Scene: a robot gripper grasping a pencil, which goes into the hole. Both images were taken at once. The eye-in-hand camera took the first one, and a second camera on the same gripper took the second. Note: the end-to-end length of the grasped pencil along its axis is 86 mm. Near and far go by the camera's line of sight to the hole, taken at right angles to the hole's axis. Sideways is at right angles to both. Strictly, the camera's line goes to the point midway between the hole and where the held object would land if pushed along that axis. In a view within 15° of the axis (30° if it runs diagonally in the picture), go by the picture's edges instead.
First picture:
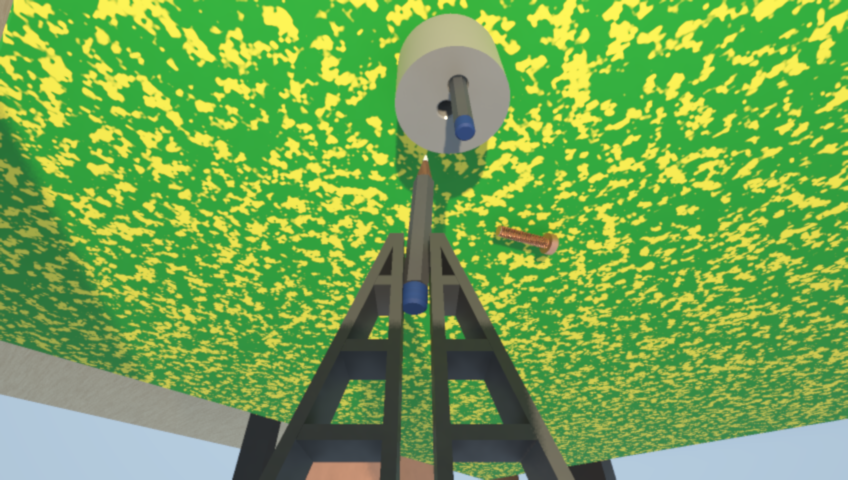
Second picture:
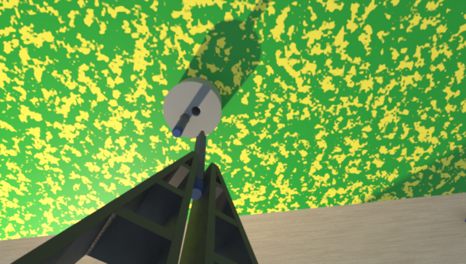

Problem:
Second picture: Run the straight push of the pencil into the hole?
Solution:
Not yet. Tilt the pencil's tail end 3° to the left and 2° toward the viewer, pivoting on its leading end. Shift the pencil 11.6 mm to the left and 1.8 mm toward the viewer. Then guide it straight in.
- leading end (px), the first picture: (425, 156)
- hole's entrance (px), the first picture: (446, 109)
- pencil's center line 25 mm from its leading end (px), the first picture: (423, 189)
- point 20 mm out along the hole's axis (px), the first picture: (448, 129)
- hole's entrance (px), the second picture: (195, 111)
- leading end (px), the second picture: (202, 129)
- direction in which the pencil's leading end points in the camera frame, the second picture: [-0.07, -0.40, 0.91]
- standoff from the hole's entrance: 41.3 mm
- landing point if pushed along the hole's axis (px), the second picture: (205, 116)
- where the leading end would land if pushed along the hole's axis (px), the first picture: (424, 111)
